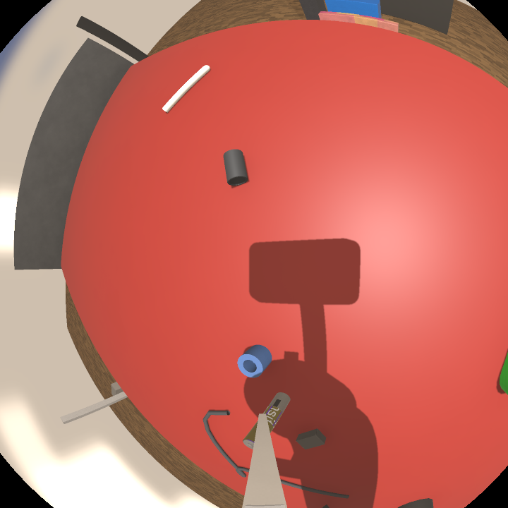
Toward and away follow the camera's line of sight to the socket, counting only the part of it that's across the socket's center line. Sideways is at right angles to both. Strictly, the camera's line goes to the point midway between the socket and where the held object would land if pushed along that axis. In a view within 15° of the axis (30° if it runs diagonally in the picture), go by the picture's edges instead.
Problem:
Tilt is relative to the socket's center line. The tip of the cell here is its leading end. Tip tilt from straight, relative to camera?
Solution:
8° toward the camera.

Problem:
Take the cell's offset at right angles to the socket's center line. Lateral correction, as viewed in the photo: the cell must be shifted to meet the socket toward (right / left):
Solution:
Left

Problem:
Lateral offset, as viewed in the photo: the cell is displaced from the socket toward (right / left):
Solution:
Right
